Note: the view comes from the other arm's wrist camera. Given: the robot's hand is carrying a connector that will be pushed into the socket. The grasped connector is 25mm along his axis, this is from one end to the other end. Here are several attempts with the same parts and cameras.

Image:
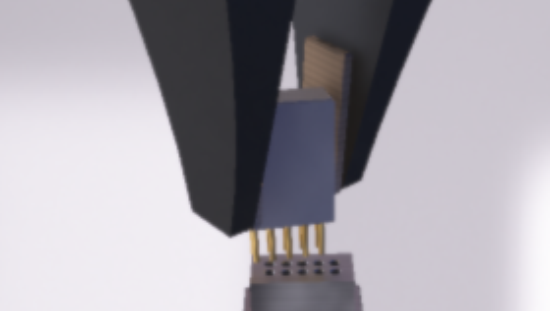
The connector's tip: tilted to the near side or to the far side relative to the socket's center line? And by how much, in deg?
near side, 3°
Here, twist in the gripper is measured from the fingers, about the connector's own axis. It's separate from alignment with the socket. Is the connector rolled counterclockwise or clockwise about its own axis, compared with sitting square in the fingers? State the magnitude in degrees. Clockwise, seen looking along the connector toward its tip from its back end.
clockwise, 31°
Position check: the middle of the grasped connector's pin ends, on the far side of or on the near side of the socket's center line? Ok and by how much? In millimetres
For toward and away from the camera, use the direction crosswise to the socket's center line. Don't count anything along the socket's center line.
far side, 1 mm
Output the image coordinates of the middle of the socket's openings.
[302, 267]
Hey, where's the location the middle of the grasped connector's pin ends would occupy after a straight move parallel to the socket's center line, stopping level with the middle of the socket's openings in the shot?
[288, 265]
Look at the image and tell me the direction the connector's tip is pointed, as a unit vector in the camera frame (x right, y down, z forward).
[-0.04, 0.87, 0.49]
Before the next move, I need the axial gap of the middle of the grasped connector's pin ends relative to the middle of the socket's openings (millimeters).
2 mm

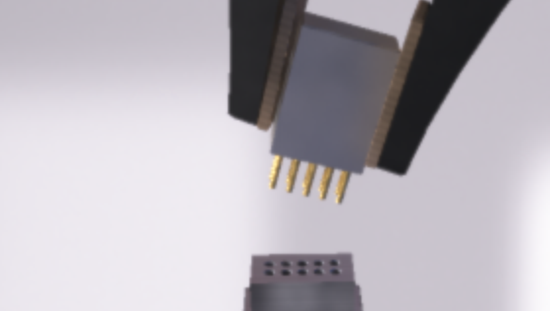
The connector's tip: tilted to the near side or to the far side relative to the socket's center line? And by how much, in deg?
far side, 2°
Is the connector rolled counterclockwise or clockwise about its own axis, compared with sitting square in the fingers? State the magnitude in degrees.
counterclockwise, 14°
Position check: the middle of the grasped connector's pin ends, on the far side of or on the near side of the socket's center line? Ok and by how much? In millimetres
far side, 1 mm
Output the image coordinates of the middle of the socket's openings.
[302, 267]
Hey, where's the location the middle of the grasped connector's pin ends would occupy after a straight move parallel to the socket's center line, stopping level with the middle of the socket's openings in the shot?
[306, 263]
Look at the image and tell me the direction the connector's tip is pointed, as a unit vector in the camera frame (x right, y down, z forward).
[-0.31, 0.80, 0.51]
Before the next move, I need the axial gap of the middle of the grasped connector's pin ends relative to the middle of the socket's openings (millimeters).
13 mm

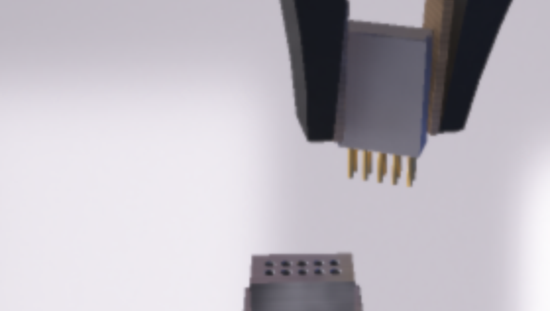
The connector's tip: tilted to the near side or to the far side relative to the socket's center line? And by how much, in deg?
far side, 1°
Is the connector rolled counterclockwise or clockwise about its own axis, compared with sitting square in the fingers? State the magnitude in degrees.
clockwise, 30°
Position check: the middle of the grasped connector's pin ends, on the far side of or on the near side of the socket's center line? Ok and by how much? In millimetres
far side, 17 mm
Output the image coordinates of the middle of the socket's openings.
[302, 267]
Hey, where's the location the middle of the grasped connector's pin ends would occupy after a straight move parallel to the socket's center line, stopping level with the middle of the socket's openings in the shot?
[380, 218]
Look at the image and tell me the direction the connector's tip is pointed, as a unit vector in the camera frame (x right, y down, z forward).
[-0.05, 0.84, 0.54]
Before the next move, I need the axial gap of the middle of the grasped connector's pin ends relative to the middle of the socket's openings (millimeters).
8 mm
